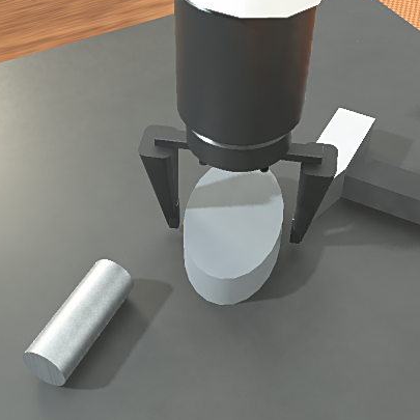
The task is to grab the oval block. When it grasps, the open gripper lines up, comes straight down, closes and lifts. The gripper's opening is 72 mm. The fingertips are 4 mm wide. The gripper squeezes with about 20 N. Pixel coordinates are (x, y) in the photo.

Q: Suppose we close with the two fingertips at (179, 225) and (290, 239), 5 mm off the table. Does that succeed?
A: Yes
